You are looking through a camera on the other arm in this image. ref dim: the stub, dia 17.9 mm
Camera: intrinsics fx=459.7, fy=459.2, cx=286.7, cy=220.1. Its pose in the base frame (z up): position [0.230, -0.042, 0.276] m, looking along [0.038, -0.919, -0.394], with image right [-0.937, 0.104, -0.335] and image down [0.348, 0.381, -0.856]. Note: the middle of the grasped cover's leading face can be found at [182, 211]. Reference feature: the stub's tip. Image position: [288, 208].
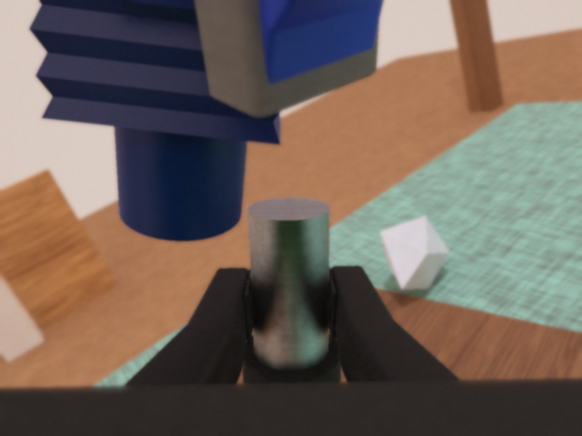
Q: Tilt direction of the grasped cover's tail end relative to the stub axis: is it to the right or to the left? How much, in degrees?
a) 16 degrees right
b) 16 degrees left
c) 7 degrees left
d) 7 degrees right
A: d
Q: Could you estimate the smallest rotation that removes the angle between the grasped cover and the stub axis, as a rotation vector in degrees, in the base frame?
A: [11, 7, 4]
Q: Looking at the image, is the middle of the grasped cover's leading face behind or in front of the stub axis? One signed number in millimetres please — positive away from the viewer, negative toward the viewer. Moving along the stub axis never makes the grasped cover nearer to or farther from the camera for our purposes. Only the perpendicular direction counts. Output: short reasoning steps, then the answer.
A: Leading end at [182, 211], stub at [288, 208]
Gap along the axis ≈ 3.6 mm
Pushed straight on, it lands at [183, 229]
Its miss has a component of 16.1 px toward the viewer
Scale that way ≈ 1.45 px/mm
Offset = 16.1 / 1.45 = 11.1 mm
Final answer: -11.1
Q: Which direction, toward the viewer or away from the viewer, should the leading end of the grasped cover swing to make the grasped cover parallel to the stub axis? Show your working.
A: If it were straight, the grasped cover would be seen about 74° from end-on
It's seen about 62° from end-on
Its tail end leans 74 - 62 = 12° toward the viewer, so its leading end points away from the viewer
Final answer: Toward
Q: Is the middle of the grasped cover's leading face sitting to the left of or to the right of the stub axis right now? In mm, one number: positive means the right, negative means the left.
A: -21.3
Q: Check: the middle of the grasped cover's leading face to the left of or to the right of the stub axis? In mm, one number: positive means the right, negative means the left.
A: -21.3
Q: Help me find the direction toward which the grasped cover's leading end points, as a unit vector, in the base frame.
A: [0.44, -0.11, -0.89]
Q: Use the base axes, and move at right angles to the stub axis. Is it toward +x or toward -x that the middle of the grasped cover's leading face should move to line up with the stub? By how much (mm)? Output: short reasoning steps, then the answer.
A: Move to the right ≈ 21.3 mm, along [-0.94, -0.01, -0.33]
Move away from the viewer ≈ 11.1 mm, along [0.04, -1.00, -0.08]
x: 21.3 × -0.94 + 11.1 × 0.04 = -19.6 mm
Final answer: -x, 19.6 mm
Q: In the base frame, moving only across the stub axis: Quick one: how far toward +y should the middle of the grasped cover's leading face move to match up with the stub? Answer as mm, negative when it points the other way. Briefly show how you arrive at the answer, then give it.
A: Move to the right ≈ 21.3 mm, along [-0.94, -0.01, -0.33]
Move away from the viewer ≈ 11.1 mm, along [0.04, -1.00, -0.08]
y: 21.3 × -0.01 + 11.1 × -1.0 = -11.3 mm
Final answer: -11.3
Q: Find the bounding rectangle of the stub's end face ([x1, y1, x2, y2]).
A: [247, 197, 329, 220]
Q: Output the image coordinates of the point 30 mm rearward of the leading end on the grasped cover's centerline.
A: [184, 42]
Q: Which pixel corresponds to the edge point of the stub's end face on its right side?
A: [329, 206]
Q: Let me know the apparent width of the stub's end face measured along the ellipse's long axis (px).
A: 82 px
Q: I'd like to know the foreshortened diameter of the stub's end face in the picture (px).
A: 23 px
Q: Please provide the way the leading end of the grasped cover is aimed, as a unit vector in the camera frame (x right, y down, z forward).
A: [-0.12, 0.87, 0.47]
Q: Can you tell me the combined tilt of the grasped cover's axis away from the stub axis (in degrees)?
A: 13 degrees
